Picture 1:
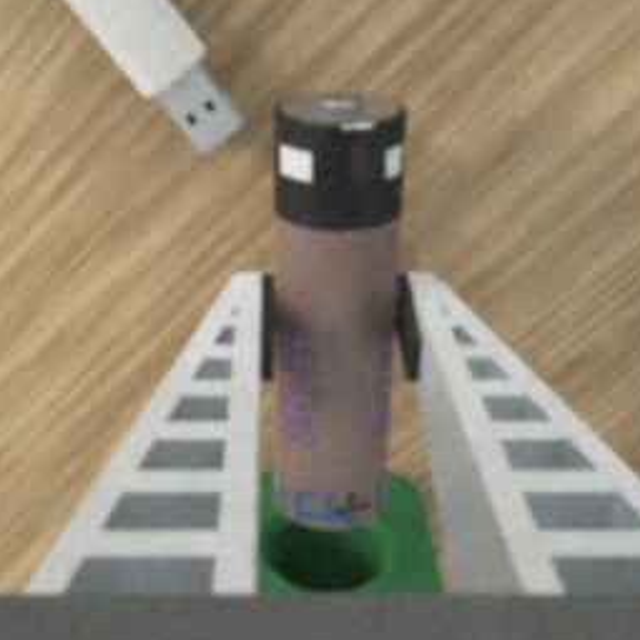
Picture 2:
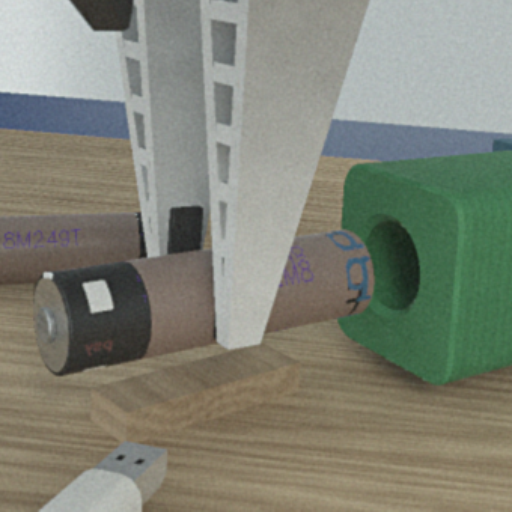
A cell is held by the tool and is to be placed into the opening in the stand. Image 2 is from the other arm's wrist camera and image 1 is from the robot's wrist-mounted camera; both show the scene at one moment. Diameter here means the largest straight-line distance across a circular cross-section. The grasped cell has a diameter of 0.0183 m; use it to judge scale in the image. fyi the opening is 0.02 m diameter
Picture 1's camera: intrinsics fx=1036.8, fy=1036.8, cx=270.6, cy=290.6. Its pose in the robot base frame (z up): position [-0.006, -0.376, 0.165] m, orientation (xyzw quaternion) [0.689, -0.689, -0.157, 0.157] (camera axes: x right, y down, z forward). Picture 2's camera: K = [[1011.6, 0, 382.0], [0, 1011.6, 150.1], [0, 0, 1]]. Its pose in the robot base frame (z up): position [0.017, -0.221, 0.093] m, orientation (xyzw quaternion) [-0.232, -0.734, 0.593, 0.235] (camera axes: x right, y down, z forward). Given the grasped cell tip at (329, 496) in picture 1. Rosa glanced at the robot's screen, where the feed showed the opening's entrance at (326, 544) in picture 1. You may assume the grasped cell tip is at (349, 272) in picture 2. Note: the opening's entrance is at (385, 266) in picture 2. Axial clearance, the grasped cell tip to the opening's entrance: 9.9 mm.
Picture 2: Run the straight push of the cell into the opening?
Yes. It's lined up and straight, so slide it straight in.
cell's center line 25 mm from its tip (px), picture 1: (333, 362)
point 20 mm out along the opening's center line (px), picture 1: (329, 444)
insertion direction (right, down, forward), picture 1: [0.00, 0.90, 0.43]
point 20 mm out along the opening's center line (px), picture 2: (310, 279)
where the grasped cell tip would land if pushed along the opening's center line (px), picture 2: (385, 266)
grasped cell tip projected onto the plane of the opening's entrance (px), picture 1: (328, 544)
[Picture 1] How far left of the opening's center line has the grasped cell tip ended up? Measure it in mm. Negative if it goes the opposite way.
0
